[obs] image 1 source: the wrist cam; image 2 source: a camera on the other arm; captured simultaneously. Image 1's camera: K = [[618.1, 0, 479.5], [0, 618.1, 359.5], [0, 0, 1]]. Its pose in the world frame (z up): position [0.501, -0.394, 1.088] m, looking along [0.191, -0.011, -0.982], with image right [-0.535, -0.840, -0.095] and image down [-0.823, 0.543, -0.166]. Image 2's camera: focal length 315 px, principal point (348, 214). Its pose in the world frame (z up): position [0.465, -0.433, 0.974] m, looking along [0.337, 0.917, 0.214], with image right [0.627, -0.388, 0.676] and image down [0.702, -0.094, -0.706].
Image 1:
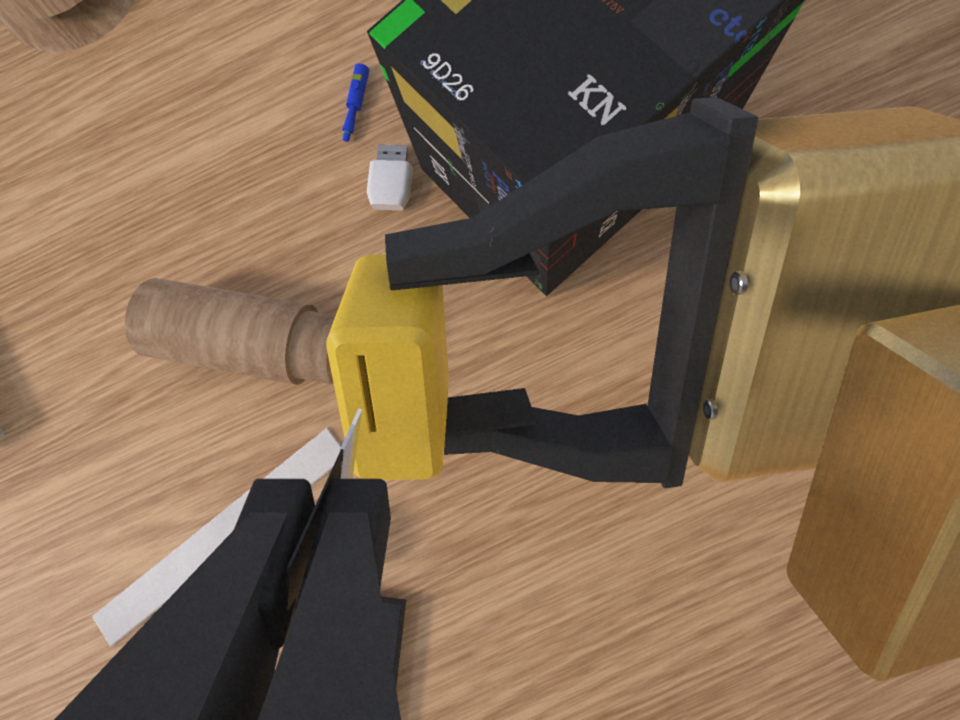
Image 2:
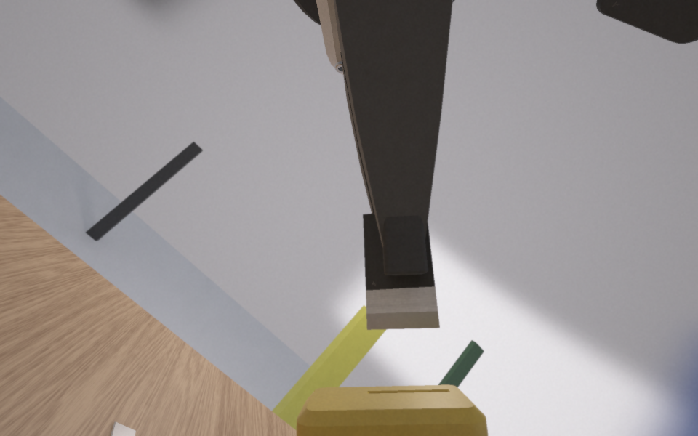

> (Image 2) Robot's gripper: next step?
Swing the grasped ribbon cable's back end 7 degrees toward the camera, pivoting on its tip. Turn it 14 degrees counterclockwise, as seen from its back end. Then guide it straight in.
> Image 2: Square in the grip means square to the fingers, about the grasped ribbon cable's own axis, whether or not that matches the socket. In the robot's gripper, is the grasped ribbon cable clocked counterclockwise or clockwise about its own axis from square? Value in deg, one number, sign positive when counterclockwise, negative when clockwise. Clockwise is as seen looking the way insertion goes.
-12
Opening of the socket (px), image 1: (367, 396)
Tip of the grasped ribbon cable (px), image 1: (355, 447)
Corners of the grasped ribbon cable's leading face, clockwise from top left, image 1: (358, 409), (362, 410), (352, 482), (349, 481)
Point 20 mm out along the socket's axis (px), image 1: (349, 469)
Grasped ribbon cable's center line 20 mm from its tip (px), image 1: (316, 536)
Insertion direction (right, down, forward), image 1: [0.00, -0.57, 0.82]
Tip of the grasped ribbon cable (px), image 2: (402, 329)
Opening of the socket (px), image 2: (408, 391)
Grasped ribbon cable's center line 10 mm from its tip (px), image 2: (399, 288)
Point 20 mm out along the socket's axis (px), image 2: (402, 305)
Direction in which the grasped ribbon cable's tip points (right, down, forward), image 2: [0.02, 0.94, -0.35]
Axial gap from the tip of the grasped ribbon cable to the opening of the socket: 14.3 mm
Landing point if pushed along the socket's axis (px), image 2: (406, 391)
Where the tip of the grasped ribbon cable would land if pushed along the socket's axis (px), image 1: (367, 397)
